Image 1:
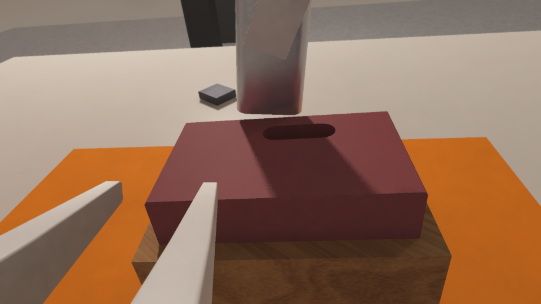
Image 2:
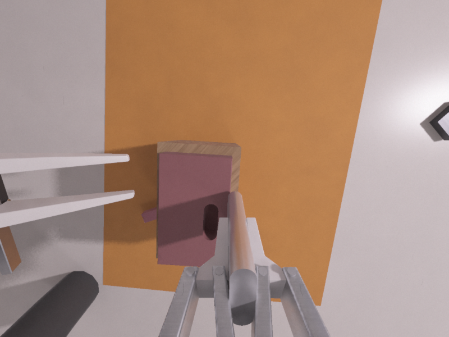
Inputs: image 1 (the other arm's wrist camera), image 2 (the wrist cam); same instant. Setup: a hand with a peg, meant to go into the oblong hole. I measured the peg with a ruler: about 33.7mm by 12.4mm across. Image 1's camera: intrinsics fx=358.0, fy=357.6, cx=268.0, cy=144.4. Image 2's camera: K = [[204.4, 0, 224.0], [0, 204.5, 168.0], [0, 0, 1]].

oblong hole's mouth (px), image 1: (298, 131)
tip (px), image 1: (269, 109)
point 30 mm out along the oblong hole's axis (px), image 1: (295, 71)
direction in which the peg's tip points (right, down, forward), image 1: [-0.03, 0.84, 0.53]
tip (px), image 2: (234, 209)
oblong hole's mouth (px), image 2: (210, 222)
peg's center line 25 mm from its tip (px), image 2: (236, 224)
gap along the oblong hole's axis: 2 mm
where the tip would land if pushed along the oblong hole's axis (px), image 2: (234, 208)
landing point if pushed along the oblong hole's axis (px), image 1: (269, 113)

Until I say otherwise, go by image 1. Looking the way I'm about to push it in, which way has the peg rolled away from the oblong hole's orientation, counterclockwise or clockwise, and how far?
Counterclockwise, 3.5°.

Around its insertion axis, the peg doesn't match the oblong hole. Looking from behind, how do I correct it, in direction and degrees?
Clockwise by 3.5°

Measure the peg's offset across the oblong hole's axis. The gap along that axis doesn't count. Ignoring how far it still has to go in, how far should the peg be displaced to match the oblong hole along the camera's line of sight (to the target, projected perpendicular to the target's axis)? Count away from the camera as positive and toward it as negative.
-22 mm

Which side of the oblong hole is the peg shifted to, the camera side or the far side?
The far side, 22 mm.

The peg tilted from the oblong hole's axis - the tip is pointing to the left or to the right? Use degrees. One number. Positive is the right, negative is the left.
-7.4

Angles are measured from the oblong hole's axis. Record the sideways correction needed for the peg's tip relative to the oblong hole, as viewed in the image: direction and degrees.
Right, 7.4°

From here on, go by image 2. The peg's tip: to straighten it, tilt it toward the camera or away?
Away, by 7.3°.

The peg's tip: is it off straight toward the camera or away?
Toward, by 7.3°.

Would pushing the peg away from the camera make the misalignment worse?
No

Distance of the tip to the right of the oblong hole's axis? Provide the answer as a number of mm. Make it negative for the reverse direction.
21

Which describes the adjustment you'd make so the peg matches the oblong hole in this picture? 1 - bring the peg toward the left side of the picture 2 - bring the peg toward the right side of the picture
1
